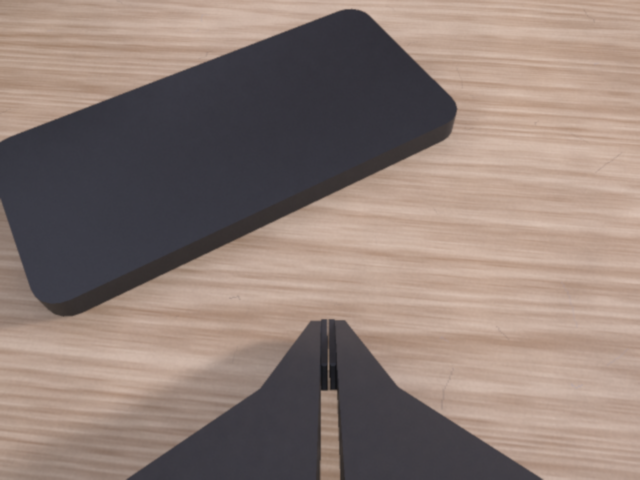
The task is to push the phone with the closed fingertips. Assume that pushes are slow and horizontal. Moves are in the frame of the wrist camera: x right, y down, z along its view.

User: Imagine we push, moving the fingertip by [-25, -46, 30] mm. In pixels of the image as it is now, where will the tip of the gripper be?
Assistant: [244, 165]

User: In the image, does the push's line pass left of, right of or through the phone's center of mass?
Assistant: Through it

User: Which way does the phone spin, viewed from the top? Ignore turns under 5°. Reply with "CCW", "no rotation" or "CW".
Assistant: no rotation

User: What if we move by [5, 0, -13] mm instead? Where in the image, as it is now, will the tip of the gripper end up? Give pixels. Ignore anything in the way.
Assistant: [349, 339]

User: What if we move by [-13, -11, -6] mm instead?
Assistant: [276, 291]
